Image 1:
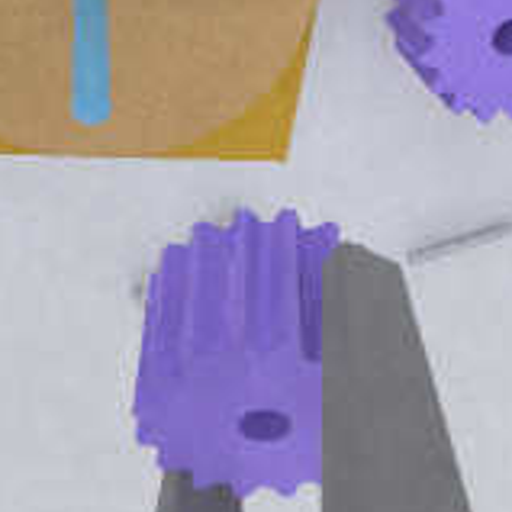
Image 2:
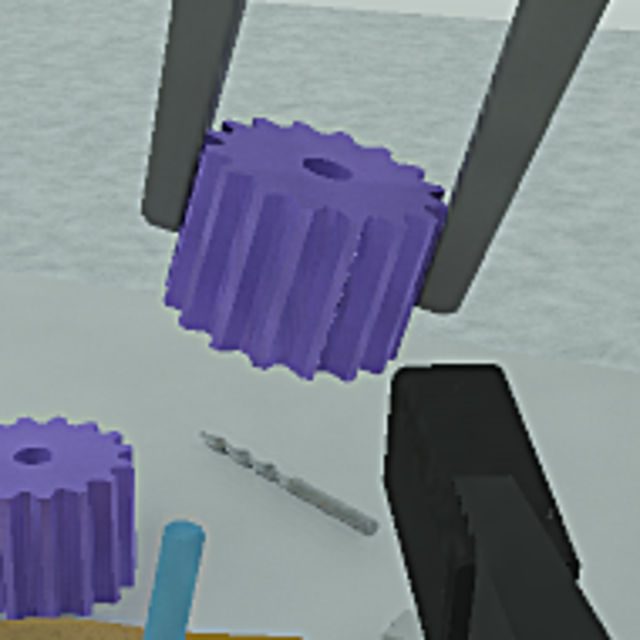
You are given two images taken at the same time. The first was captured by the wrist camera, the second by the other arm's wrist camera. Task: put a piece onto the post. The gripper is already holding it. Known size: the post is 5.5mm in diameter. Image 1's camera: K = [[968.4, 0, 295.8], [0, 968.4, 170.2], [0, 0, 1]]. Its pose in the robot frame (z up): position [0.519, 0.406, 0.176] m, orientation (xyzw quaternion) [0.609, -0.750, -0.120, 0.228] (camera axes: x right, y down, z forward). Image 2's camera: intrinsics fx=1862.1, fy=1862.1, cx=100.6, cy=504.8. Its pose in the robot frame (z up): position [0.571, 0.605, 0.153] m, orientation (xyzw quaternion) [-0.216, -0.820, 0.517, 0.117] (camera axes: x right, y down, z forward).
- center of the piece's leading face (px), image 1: (265, 292)
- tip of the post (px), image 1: (91, 111)
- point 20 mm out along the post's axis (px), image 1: (92, 200)
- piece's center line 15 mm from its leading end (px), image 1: (265, 375)
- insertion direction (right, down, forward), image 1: [-0.17, -0.62, 0.76]
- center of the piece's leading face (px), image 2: (279, 320)
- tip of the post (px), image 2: (185, 527)
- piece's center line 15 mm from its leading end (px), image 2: (310, 223)
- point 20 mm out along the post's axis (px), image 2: (214, 383)
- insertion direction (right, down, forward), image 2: [-0.16, 0.90, 0.40]
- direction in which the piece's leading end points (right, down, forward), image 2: [-0.23, 0.83, 0.51]
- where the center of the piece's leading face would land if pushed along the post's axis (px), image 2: (251, 457)
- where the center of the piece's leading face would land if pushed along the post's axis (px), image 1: (247, 200)
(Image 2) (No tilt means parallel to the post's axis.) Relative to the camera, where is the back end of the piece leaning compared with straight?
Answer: Toward the camera
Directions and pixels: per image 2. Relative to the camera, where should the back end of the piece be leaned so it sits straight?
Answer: Away from the camera
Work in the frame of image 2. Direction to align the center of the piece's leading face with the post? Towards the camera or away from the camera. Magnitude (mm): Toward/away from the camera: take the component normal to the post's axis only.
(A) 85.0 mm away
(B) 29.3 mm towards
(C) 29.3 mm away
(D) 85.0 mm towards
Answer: B
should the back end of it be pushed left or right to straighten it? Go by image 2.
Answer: left
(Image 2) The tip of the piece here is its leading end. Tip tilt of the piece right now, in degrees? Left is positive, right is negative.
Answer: +4.9°
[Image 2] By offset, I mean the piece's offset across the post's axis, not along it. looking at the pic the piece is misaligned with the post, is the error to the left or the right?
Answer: to the right
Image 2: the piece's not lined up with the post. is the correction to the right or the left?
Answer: to the left
